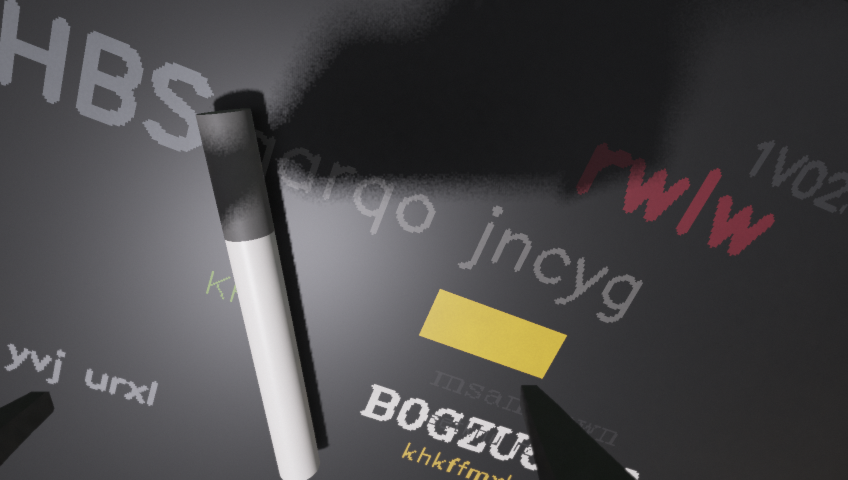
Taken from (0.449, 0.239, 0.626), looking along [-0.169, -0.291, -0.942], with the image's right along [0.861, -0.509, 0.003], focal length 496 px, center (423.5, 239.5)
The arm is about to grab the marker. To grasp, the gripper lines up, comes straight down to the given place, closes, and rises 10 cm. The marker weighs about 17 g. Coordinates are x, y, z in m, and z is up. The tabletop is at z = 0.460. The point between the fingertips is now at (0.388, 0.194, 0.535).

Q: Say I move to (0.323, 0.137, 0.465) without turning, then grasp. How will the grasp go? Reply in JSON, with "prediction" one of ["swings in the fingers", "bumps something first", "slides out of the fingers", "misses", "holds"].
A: {"prediction": "holds"}
